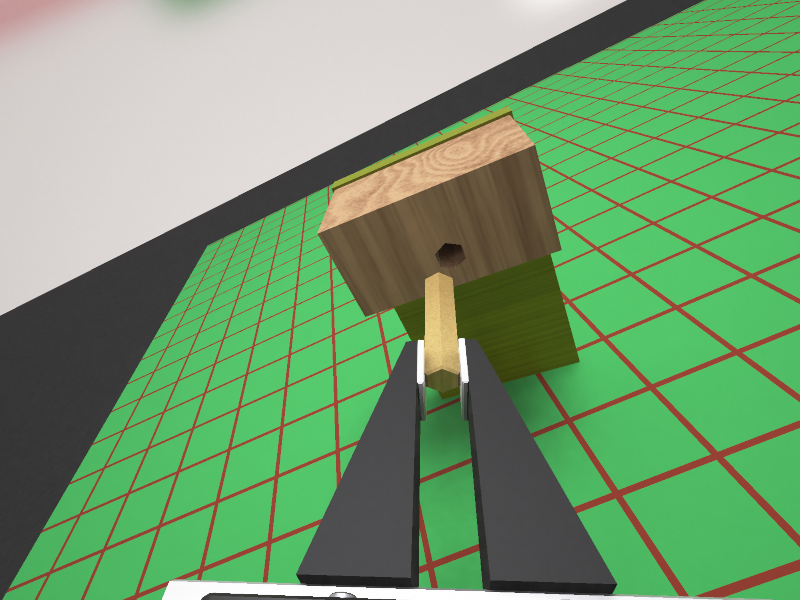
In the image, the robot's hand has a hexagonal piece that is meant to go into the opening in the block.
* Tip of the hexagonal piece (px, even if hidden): (438, 284)
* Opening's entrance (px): (450, 256)
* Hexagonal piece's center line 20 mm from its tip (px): (440, 318)
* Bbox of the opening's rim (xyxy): [435, 243, 465, 268]
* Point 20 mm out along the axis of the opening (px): (454, 283)
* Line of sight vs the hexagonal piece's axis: 35°
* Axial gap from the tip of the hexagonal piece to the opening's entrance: 15 mm
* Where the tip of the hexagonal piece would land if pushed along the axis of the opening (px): (437, 264)
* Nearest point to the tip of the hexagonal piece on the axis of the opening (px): (453, 275)
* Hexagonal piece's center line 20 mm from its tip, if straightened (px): (442, 316)

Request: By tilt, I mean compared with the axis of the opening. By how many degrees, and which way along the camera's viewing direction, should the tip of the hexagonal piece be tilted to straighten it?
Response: 3° away from the camera

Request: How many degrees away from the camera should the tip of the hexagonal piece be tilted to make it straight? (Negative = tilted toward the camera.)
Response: 3°

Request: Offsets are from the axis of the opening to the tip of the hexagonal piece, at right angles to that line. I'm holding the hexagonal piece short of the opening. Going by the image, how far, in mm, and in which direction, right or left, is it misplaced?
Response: 6 mm, left

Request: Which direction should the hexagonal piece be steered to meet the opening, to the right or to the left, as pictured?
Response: It should be steered to the right.

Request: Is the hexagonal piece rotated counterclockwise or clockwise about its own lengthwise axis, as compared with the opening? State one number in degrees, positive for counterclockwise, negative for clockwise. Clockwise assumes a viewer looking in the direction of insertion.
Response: -18

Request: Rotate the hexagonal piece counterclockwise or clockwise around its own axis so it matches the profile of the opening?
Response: Counterclockwise

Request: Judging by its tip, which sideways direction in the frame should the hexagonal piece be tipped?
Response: Left

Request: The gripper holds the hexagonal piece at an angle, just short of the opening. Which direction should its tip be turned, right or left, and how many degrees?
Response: Left, 2 degrees

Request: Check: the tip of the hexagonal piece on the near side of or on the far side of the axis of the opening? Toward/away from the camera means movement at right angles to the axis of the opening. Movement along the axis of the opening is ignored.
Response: Far side

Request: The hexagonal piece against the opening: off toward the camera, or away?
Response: away
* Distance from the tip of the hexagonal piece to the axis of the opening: 6 mm
